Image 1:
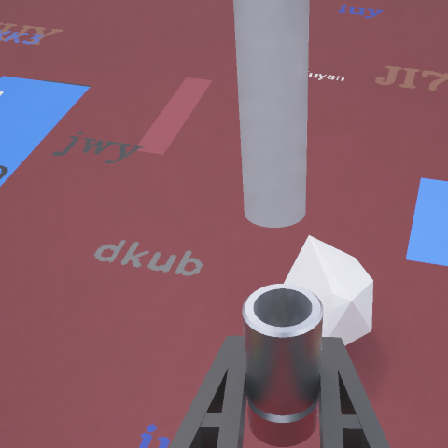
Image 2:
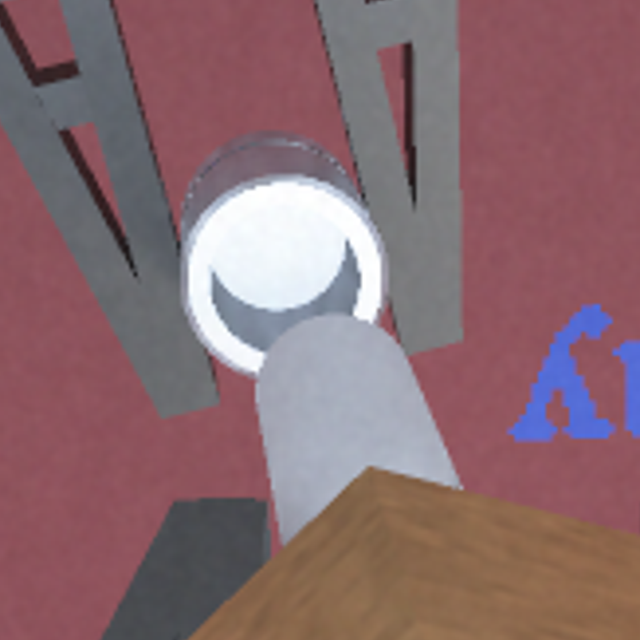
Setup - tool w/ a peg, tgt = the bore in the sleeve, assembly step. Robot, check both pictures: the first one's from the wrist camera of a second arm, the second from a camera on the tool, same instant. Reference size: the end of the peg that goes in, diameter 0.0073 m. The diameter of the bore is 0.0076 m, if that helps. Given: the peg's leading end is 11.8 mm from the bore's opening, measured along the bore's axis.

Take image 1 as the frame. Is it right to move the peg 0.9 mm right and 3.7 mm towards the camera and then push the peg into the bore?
Not yet. Tilt the peg's tail end 3° towards the camera, pivoting on its tip. Then make that move, and push it straight in.
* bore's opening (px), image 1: (282, 307)
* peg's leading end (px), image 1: (275, 211)
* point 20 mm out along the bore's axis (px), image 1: (282, 165)
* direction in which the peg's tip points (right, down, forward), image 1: [0.00, 0.76, 0.65]
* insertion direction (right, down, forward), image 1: [-0.01, 0.73, 0.68]
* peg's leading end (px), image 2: (335, 392)
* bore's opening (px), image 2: (285, 281)
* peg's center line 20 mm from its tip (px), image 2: (371, 514)
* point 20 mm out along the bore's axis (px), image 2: (301, 353)
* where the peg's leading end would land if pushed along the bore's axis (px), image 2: (323, 346)
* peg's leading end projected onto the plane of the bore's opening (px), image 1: (275, 288)
